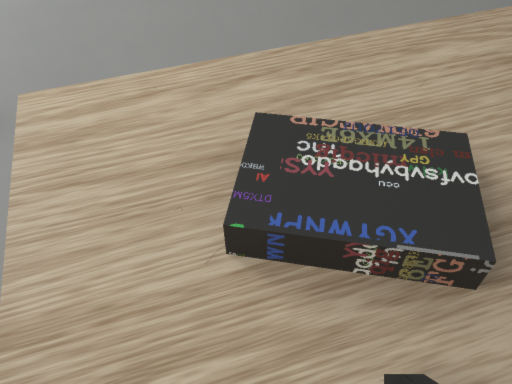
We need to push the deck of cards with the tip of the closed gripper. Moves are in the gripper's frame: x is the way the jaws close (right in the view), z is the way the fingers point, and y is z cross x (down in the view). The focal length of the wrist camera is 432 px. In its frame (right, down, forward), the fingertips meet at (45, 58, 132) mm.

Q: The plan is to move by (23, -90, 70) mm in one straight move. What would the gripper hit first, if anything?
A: The deck of cards
